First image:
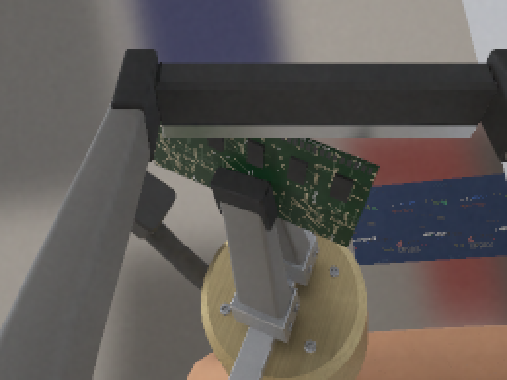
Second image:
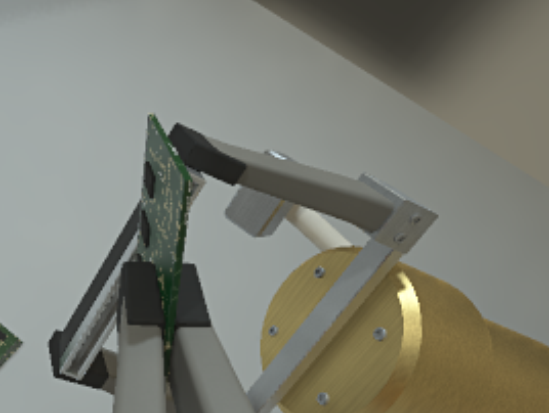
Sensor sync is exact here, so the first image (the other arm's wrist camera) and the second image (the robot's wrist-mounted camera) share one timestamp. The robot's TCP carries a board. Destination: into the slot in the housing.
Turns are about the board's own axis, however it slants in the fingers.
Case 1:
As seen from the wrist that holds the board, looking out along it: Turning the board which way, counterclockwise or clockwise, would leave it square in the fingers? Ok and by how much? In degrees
0 degrees

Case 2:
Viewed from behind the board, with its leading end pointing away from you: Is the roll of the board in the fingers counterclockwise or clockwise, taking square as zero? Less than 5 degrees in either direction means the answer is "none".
none

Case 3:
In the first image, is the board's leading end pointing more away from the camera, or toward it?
Toward
